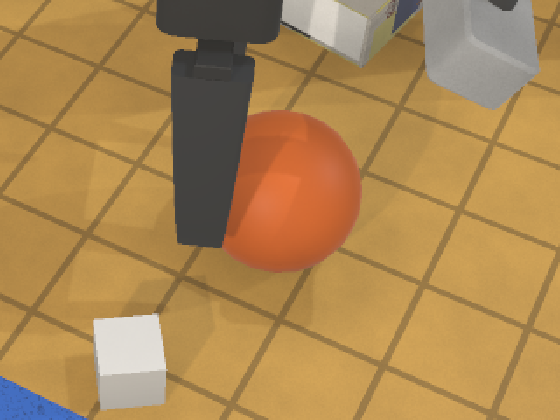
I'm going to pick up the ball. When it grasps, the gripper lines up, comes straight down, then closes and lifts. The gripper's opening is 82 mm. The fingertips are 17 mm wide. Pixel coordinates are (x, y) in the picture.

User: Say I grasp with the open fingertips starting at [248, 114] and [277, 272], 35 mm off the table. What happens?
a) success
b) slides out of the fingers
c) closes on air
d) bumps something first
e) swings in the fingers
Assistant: a
